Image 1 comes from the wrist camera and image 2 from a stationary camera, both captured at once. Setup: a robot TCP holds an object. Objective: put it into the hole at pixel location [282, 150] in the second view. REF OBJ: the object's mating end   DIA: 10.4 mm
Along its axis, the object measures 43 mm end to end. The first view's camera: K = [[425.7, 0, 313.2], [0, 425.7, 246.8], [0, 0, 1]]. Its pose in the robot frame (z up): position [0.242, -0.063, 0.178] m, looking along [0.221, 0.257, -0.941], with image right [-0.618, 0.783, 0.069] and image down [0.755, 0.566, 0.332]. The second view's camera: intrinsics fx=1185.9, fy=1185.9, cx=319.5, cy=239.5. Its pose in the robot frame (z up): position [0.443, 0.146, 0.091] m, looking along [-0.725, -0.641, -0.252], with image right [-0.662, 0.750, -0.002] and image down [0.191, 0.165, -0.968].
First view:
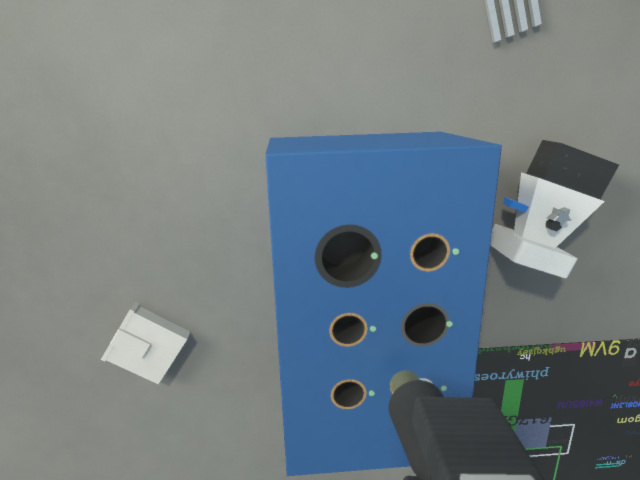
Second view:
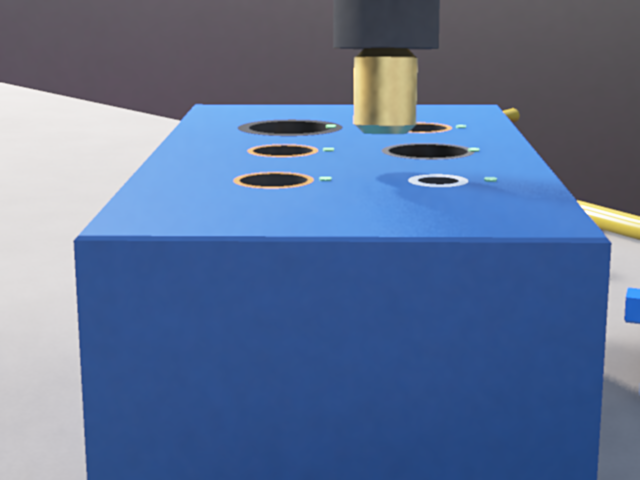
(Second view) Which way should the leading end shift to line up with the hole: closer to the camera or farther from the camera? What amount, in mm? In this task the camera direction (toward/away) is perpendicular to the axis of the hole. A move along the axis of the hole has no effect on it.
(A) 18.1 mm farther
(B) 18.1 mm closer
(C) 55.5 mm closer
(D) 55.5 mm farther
A

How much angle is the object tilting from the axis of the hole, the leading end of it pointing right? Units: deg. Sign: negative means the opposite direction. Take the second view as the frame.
0

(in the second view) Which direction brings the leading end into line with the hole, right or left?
Left

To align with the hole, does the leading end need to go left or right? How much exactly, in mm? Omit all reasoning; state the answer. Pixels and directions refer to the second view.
Left, 17.7 mm

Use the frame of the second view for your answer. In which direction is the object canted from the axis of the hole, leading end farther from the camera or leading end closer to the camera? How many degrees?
Closer, 7°

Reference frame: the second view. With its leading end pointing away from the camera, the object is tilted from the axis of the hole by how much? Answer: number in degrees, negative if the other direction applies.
-7

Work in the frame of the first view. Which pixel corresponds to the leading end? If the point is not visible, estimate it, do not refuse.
(403, 381)

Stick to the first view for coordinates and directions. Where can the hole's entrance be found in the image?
(348, 329)

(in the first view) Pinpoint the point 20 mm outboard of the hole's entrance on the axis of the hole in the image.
(358, 364)

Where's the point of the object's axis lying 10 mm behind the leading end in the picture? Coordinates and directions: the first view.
(412, 398)

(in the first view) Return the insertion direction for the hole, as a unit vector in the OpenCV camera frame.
[-0.07, -0.33, 0.94]

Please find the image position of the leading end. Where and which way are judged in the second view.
(384, 133)

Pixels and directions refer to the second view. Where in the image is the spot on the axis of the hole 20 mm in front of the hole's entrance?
(281, 40)

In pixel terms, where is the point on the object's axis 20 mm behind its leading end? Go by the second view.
(386, 11)

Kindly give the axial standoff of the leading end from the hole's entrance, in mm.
6.2 mm

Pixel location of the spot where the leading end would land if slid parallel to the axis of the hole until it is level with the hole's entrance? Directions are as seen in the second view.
(384, 170)

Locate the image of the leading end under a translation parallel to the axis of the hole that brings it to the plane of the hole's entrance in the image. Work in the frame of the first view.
(399, 370)
